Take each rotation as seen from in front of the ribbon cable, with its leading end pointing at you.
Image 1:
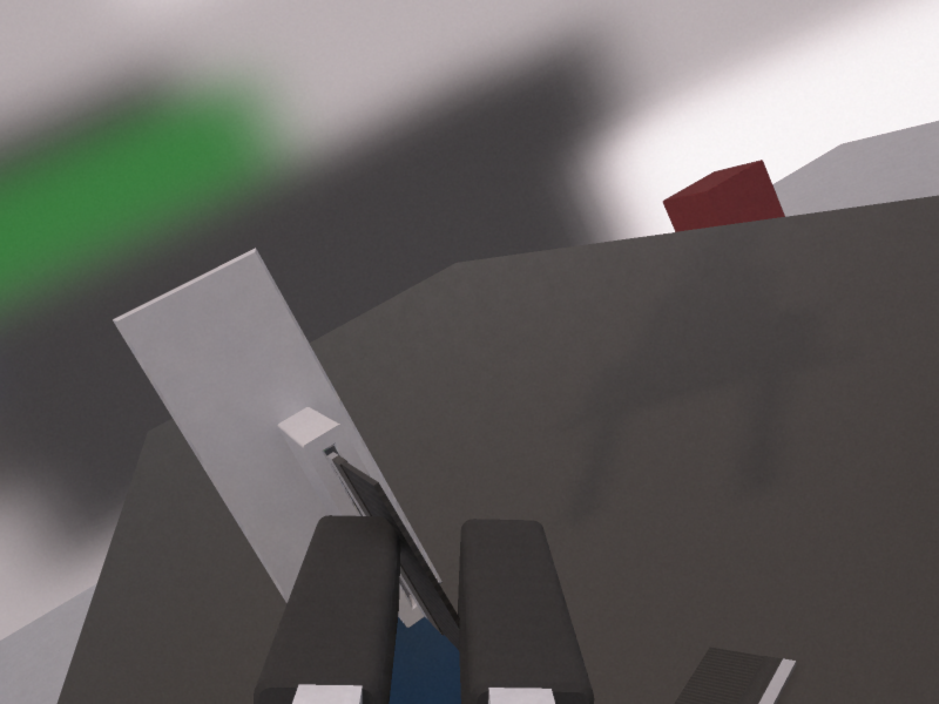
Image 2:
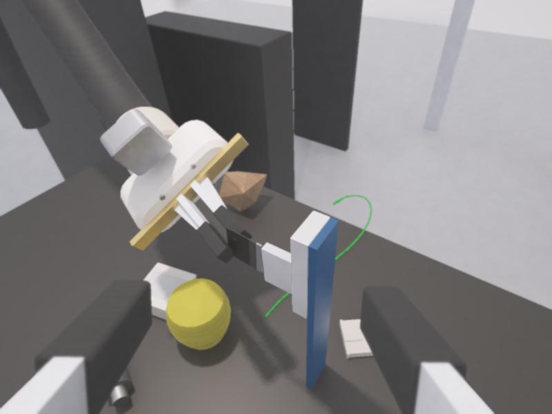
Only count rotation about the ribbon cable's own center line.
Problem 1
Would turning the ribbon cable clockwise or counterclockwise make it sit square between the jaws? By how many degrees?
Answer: 32.6 deg counterclockwise

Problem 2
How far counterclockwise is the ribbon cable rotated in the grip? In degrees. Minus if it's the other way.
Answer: -32.6
